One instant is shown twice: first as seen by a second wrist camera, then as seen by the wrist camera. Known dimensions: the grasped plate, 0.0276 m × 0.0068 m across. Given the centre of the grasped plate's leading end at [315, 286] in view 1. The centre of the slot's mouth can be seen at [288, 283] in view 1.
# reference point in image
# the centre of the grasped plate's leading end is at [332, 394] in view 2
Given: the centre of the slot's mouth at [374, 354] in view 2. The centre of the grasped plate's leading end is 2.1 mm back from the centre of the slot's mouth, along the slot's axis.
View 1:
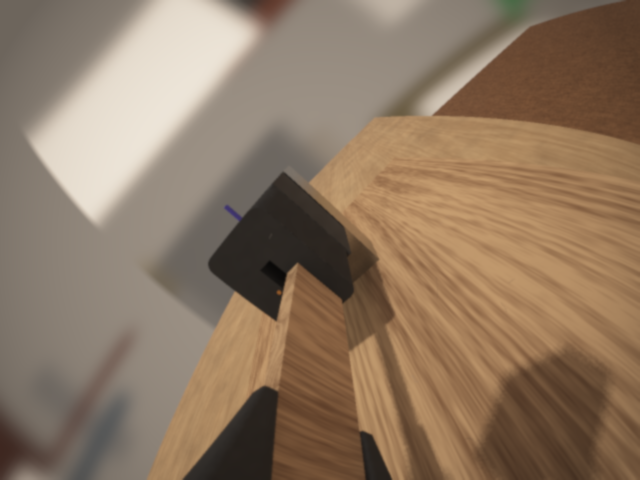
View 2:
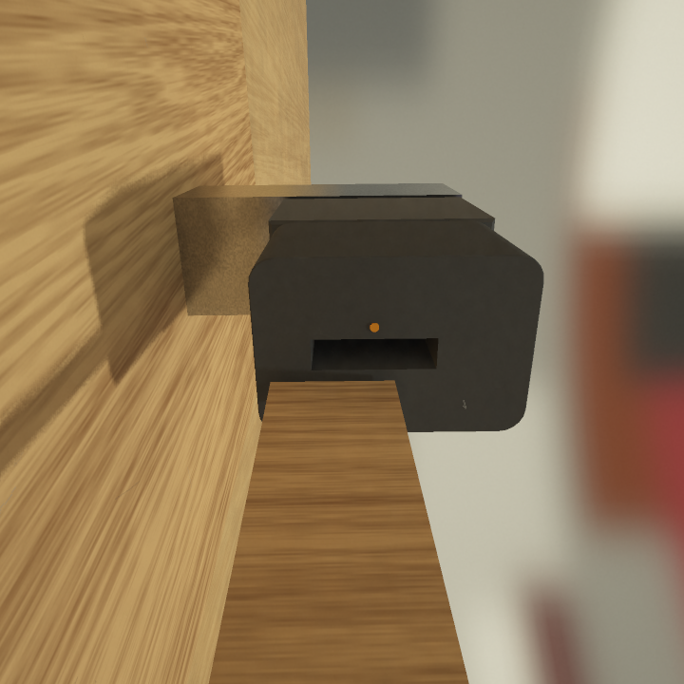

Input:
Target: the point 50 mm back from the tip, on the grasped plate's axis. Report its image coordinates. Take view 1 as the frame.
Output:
[313, 367]
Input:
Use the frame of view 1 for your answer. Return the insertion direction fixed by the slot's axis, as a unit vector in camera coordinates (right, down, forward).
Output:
[0.00, -0.38, 0.93]
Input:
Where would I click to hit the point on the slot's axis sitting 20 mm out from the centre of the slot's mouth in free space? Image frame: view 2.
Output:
[380, 397]
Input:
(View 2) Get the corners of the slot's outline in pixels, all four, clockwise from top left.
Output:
[310, 339], [438, 338], [436, 368], [311, 370]
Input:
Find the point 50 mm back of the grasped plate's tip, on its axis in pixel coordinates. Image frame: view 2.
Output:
[336, 576]
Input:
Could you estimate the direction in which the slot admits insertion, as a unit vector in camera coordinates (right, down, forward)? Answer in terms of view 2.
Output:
[0.00, -0.38, 0.92]
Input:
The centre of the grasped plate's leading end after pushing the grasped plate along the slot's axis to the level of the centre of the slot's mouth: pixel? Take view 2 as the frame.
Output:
[332, 389]
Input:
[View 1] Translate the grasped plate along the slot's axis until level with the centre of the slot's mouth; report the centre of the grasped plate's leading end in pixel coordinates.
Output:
[315, 284]
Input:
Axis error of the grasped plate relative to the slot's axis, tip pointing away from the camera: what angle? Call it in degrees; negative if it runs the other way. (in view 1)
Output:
2
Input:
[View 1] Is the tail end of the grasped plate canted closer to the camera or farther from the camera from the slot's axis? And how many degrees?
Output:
Closer, 2 degrees
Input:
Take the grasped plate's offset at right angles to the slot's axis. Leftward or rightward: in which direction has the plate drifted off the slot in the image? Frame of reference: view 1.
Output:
Rightward
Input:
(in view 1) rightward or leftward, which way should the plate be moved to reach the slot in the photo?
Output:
leftward
